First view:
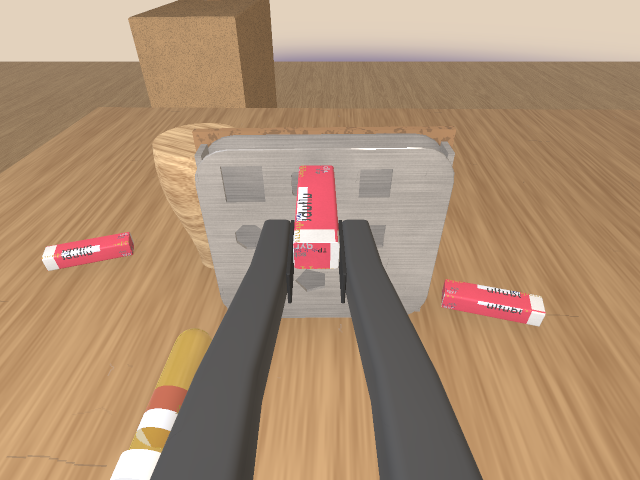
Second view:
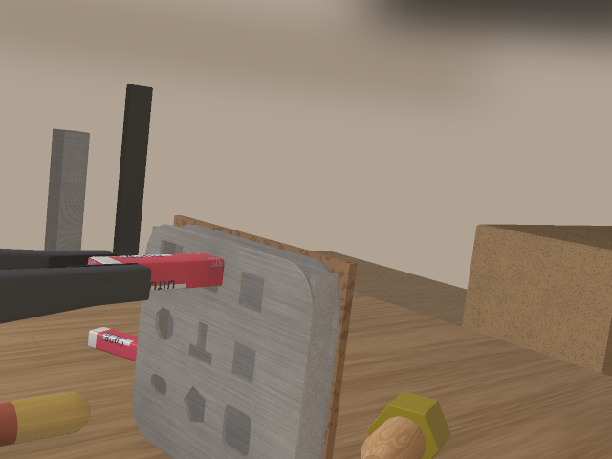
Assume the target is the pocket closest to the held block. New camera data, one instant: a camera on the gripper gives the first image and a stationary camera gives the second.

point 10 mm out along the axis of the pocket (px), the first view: [309, 195]
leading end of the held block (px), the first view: [316, 177]
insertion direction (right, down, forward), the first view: [0.00, -0.61, 0.80]
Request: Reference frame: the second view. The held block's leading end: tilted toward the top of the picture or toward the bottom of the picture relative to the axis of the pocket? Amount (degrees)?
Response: 0 degrees
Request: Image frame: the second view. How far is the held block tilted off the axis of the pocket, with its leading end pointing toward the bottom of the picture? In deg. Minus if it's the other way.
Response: 0
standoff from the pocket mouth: 0.01 cm
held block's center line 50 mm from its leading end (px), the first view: [316, 243]
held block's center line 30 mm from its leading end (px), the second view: [155, 272]
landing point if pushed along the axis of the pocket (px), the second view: [213, 269]
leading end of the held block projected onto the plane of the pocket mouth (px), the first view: [316, 176]
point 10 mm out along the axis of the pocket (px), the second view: [189, 276]
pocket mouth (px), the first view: [309, 184]
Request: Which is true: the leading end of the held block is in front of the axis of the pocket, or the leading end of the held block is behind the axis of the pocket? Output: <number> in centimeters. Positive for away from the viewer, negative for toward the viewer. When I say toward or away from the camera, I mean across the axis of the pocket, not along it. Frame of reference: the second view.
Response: -0.42
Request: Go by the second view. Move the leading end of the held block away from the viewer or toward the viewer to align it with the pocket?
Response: away
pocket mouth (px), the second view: [207, 275]
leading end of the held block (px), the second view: [212, 269]
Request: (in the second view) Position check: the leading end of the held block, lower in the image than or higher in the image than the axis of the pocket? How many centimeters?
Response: higher, 0.29 cm
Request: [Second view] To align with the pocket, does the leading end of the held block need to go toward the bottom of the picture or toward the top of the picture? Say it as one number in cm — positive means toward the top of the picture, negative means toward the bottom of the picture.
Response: -0.29
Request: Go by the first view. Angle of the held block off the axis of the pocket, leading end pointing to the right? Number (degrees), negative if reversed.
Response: 0
